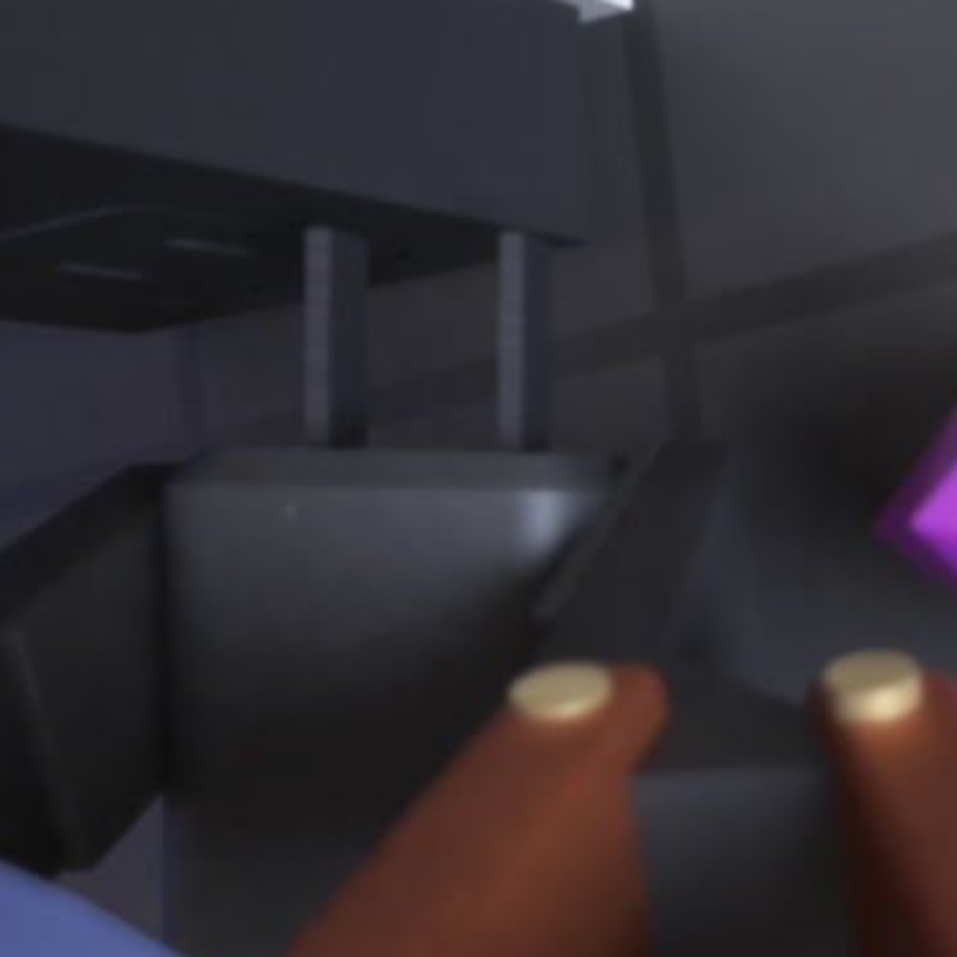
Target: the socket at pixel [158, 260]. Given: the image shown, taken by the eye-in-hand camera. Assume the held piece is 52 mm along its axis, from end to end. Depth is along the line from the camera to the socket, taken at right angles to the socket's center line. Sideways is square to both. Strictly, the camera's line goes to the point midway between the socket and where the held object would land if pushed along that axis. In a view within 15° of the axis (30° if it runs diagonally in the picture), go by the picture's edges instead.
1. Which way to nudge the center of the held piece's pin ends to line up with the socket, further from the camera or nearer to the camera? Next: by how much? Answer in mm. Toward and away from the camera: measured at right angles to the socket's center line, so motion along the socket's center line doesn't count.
25.3 mm further

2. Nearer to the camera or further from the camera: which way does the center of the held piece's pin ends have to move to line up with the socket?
Further

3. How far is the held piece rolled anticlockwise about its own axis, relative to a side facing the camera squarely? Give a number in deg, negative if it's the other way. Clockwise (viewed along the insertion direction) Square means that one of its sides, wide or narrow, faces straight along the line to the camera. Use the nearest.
20

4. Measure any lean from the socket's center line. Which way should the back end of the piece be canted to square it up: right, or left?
It should be canted right.

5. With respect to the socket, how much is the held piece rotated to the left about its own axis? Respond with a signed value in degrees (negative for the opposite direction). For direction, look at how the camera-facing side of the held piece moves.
-29

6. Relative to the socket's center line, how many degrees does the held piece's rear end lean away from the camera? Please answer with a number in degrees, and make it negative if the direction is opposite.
6

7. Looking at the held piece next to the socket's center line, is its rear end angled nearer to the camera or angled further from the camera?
Further
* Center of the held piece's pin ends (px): (432, 233)
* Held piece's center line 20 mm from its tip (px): (430, 521)
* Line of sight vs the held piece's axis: 84°
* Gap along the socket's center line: 2.9 mm
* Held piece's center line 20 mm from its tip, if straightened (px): (448, 520)
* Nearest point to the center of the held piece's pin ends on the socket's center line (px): (160, 297)
